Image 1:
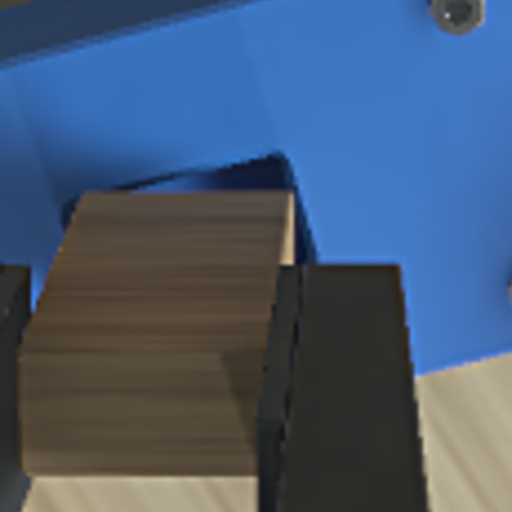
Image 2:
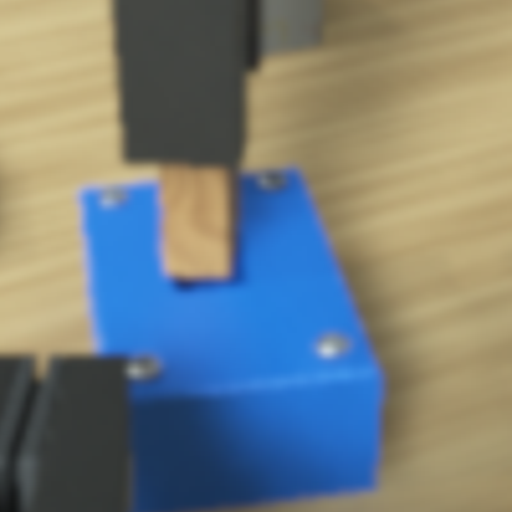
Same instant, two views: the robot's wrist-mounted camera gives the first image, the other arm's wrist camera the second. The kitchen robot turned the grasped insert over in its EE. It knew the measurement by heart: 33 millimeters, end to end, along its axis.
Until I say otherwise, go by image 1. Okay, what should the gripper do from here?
Roll the grasped insert 15° counterclockwise, as seen from its tail end. Then slide it straight in.
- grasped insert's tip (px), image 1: [188, 245]
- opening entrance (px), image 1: [189, 238]
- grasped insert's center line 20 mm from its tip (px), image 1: [164, 339]
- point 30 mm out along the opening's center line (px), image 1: [150, 386]
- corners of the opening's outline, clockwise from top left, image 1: [67, 210], [277, 156], [310, 267], [103, 320]
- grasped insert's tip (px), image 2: [203, 243]
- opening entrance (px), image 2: [204, 249]
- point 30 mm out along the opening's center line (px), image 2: [198, 78]
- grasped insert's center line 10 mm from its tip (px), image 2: [201, 188]
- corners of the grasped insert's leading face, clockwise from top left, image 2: [179, 210], [241, 212], [229, 279], [162, 276]
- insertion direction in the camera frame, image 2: [0.03, 0.88, 0.48]
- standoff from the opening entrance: 1.2 mm
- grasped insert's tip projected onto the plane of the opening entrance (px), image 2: [203, 249]
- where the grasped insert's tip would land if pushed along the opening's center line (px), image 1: [189, 240]
